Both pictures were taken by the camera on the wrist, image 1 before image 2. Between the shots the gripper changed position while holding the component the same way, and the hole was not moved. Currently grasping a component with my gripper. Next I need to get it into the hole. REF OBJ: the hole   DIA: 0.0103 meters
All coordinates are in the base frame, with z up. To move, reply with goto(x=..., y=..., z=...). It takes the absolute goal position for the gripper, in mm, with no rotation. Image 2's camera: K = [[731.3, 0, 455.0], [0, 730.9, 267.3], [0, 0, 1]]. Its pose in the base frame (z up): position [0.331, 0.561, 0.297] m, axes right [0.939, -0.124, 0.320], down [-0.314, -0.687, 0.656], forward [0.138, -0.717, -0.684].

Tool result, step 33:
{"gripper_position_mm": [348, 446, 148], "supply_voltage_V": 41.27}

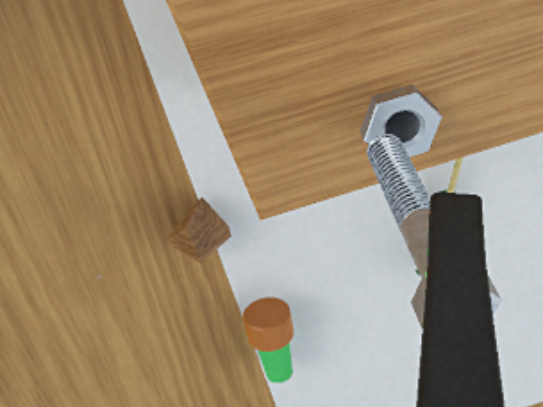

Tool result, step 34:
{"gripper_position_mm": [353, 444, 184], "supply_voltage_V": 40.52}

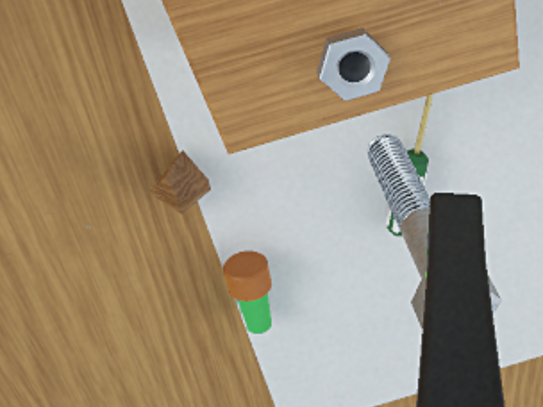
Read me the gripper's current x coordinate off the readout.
353
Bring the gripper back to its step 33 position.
goto(x=348, y=446, z=148)
